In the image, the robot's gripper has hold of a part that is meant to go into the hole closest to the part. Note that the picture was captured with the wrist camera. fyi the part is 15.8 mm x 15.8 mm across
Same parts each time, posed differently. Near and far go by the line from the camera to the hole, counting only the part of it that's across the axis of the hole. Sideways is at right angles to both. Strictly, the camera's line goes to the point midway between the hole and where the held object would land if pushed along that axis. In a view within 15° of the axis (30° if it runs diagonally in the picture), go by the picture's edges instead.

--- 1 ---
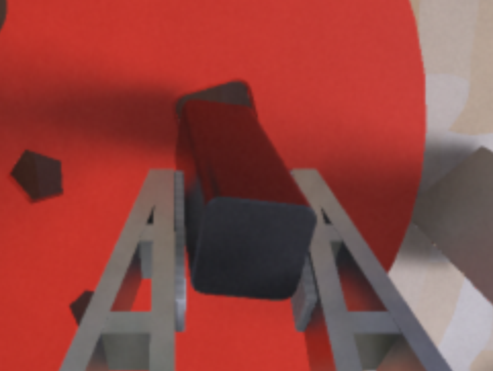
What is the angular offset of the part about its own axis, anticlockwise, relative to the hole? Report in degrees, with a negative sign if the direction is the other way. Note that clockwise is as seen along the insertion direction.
-25
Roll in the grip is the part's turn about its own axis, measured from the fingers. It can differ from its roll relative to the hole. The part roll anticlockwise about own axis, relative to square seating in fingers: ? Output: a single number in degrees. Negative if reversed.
-8
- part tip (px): [213, 137]

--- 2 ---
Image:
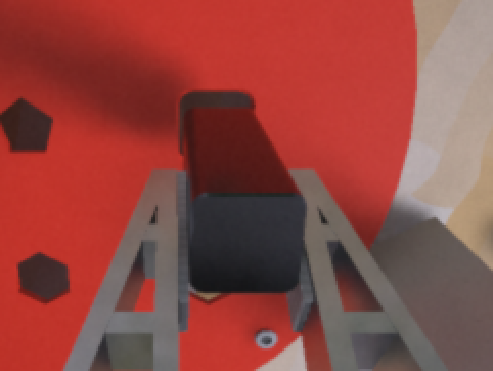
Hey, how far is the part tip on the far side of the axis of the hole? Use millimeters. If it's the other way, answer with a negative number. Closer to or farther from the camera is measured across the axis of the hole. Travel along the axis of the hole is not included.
0.0
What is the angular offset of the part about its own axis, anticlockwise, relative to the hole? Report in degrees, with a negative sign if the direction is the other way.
0
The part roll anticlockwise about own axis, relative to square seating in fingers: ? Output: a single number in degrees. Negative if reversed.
0
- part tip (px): [218, 142]

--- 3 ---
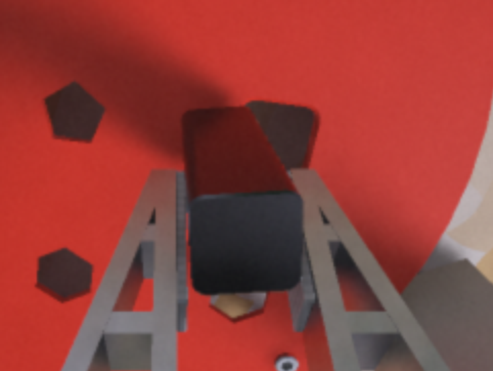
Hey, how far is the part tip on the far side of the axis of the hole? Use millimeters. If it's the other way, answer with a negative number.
-6.5
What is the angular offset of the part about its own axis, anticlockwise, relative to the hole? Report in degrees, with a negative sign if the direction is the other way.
12
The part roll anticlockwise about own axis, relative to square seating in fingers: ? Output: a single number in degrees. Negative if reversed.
4
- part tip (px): [218, 142]
